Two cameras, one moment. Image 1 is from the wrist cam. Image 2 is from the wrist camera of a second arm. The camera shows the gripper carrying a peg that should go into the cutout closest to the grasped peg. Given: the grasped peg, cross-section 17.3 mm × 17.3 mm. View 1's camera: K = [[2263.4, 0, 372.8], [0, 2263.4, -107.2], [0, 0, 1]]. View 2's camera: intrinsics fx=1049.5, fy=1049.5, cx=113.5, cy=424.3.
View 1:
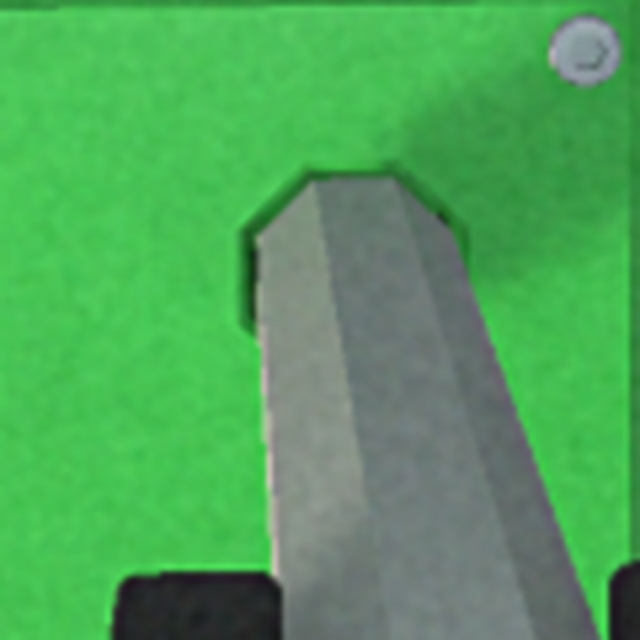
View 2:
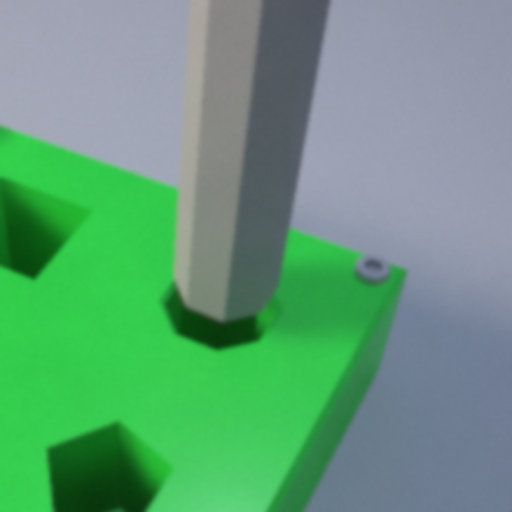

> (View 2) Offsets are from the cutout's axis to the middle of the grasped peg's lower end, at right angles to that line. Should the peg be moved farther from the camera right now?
No
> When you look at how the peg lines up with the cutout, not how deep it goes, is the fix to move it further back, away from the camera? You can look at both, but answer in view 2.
No
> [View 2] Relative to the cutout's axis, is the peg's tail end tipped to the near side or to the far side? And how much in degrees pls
Near side, 3°
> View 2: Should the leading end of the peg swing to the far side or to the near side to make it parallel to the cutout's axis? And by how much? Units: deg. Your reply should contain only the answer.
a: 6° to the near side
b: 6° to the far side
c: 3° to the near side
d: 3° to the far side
c
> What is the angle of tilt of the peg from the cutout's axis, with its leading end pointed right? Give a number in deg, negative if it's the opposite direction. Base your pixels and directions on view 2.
0
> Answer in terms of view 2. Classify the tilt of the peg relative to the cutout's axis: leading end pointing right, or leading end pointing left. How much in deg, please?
0°
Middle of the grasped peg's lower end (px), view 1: (355, 274)
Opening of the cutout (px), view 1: (353, 275)
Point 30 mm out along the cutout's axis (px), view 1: (366, 375)
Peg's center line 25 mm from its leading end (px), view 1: (374, 370)
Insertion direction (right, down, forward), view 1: [-0.04, -0.09, 1.00]
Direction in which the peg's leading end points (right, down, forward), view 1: [-0.07, -0.13, 0.99]
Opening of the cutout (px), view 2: (221, 304)
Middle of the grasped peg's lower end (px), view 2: (226, 281)
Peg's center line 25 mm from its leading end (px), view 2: (239, 174)
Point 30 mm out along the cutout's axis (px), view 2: (234, 173)
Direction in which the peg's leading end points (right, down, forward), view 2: [0.01, 0.56, 0.83]
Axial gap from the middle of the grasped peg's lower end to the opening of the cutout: 4.9 mm
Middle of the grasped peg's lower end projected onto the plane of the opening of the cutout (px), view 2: (224, 300)
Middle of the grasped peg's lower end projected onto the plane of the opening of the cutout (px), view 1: (353, 260)
